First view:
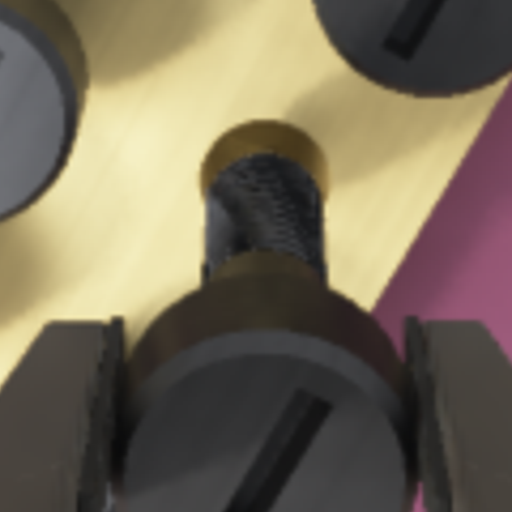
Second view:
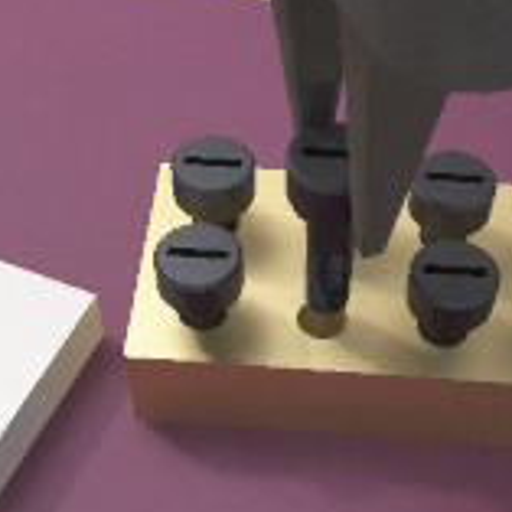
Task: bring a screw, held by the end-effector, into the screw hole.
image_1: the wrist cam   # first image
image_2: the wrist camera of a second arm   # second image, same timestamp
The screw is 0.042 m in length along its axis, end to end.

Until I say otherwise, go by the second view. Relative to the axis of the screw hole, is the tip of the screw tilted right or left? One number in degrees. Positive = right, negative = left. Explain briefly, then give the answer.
Tip at (326, 298)
30 mm back along its center line: (333, 200)
If it were straight, that would be at (333, 200)
The difference has a component of 0.1 px right
At about 5.15 px/mm, that's 0.1 / 5.15 = 0.0 mm
Its rear end leans asin(0.0 / 30) = 0° that way
Answer: 0
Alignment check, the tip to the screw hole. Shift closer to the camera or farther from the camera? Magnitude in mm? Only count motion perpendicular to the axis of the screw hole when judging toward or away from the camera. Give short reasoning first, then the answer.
The second view: tip at (326, 298), screw hole at (322, 318)
The first view: tip at (264, 204), screw hole at (264, 181)
Let g be the gap along the axis, d the offset away from the second view's camera, and s the offset to the right in the second view
s ≈ 0.6 mm
In the second view it looks 4.4 mm out along the axis: 0.62 g + 0.79 d = 4.4
In the first view it looks 1.9 mm out along the axis: 0.38 g - 0.43 d - 0.82 s = 1.9
Solving: g = 6.7 mm, d = 0.3 mm
Answer: closer, 0.3 mm
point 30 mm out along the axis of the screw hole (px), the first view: (264, 343)
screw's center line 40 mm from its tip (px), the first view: (264, 461)
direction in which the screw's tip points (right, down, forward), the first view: [0.00, -0.23, 0.97]
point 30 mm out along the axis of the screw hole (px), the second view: (328, 225)
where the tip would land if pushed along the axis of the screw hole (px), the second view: (325, 317)
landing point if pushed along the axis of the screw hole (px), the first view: (264, 174)
